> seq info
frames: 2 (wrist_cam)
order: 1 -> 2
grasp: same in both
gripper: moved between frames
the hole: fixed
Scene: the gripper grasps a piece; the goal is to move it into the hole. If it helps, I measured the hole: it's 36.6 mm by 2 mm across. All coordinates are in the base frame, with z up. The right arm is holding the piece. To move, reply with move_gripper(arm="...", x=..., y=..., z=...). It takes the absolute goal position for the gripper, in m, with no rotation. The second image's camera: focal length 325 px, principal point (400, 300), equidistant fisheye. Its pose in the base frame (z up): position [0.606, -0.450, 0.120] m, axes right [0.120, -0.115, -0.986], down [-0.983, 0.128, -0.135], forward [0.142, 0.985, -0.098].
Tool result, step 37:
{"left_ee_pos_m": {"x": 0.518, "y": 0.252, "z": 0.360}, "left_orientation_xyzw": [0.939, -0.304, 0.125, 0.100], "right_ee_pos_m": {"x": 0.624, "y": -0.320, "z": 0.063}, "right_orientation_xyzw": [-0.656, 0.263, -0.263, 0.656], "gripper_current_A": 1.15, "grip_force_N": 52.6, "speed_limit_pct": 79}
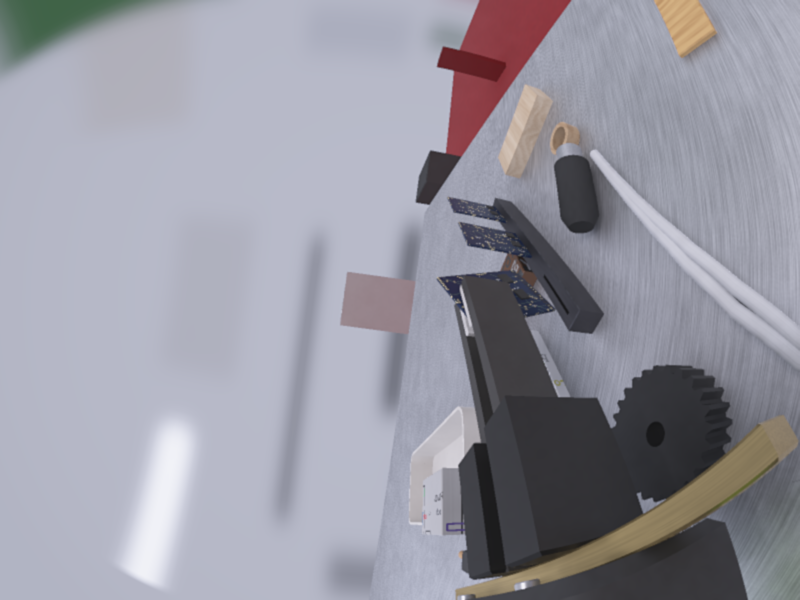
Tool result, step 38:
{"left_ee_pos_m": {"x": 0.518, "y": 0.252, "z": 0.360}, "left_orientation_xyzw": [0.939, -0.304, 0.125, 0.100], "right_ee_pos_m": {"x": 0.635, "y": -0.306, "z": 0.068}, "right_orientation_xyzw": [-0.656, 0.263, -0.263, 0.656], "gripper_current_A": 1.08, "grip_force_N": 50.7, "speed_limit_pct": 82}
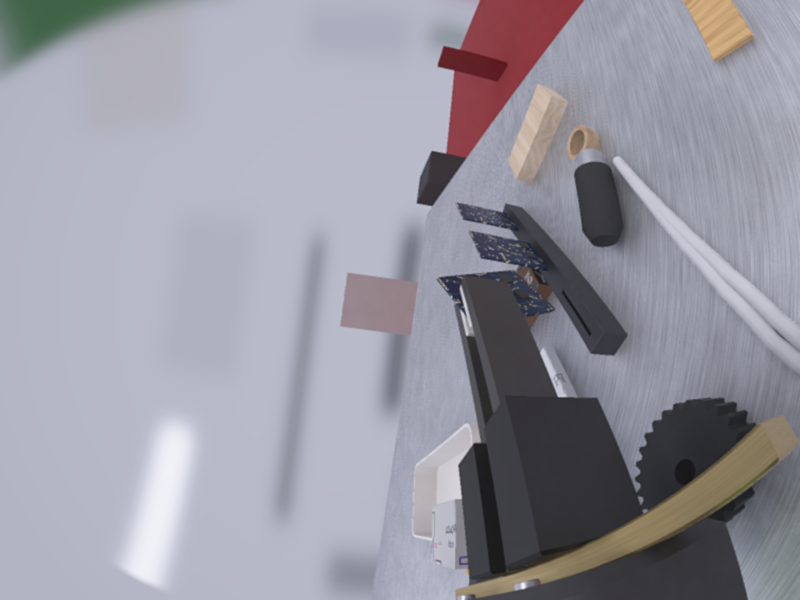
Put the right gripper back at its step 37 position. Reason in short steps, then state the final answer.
Now at {"x": 0.635, "y": -0.306, "z": 0.068}
Move by {"x": -0.011, "y": -0.014, "z": -0.005}
x: 0.635 - 0.011 = 0.624
y: -0.306 - 0.014 = -0.320
z: 0.068 - 0.005 = 0.063
Answer: move_gripper(arm="right", x=0.624, y=-0.320, z=0.063)
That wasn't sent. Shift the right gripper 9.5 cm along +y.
move_gripper(arm="right", x=0.635, y=-0.211, z=0.068)
